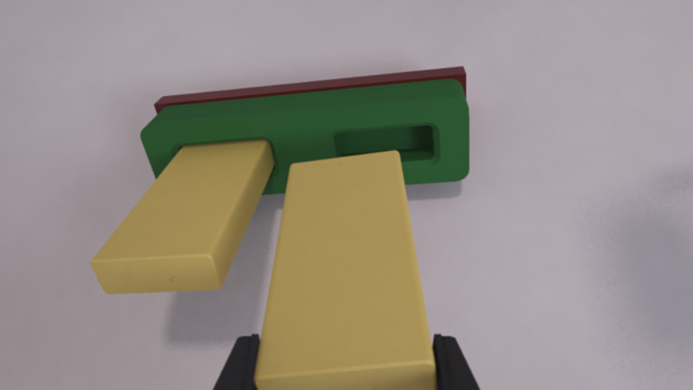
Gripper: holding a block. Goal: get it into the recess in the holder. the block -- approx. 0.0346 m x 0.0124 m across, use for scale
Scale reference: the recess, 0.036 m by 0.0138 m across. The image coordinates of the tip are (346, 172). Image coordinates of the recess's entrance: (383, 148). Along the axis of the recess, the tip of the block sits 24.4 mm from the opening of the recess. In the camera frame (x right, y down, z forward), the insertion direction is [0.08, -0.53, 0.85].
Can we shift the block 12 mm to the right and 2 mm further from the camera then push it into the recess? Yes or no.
No. Tilt the block's back end 5° to the left and 3° nearer to the camera, pivoting on its tip. Then make that move, and push it straight in.
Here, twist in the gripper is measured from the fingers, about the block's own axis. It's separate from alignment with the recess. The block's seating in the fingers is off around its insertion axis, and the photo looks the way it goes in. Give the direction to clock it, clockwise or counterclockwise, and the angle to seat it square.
clockwise, 9°
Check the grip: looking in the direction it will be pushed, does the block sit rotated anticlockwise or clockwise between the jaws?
It sits rotated anticlockwise between the jaws.
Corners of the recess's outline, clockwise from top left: (332, 135), (433, 127), (435, 161), (337, 169)
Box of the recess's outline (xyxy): [332, 127, 435, 169]
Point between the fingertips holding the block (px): (346, 347)
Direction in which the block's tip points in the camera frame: [0.00, -0.57, 0.82]
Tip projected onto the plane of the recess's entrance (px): (352, 139)
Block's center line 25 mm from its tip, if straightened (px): (338, 216)
